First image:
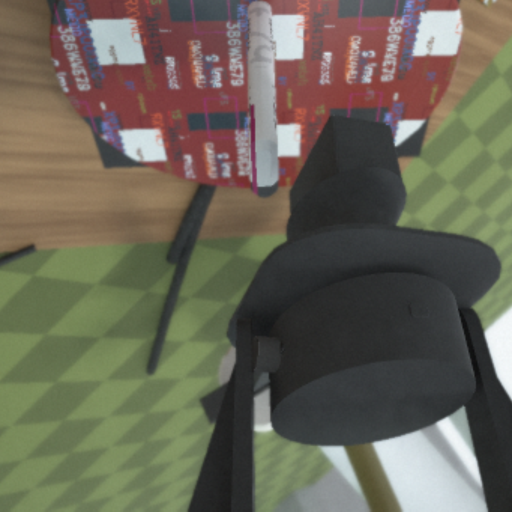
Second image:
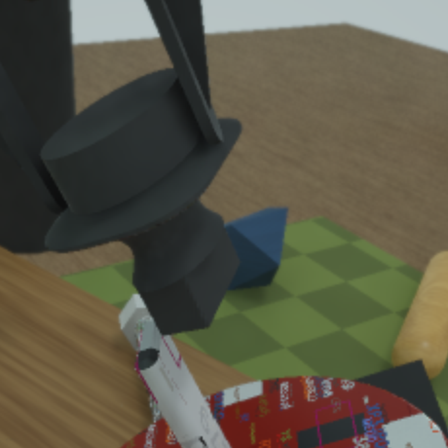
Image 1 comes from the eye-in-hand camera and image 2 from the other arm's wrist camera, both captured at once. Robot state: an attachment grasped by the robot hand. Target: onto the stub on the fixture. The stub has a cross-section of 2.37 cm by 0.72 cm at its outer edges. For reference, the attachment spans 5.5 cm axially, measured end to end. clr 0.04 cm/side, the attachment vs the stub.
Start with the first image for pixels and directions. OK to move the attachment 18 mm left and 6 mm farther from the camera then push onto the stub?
Not yet. Turn the attachment 17 degrees counterclockwise, as seen from its back end. Then make that move, and push it straight on.
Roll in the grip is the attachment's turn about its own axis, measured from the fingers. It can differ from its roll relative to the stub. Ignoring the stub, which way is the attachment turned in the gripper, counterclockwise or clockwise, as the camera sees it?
It's turned clockwise in the gripper.
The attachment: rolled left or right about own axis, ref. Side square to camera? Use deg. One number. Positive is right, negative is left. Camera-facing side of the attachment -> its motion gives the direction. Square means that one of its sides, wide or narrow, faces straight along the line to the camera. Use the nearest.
25
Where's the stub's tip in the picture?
(264, 175)
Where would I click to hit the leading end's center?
(337, 160)
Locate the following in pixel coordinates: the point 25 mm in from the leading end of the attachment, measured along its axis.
(349, 254)
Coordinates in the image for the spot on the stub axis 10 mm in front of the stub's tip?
(265, 209)
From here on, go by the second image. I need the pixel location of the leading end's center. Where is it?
(202, 297)
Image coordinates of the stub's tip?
(146, 339)
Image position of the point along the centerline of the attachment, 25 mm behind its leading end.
(164, 220)
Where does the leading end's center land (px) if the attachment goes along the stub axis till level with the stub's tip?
(205, 304)
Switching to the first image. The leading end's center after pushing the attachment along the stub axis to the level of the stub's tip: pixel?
(336, 153)
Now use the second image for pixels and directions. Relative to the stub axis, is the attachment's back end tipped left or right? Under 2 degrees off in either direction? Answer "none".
none
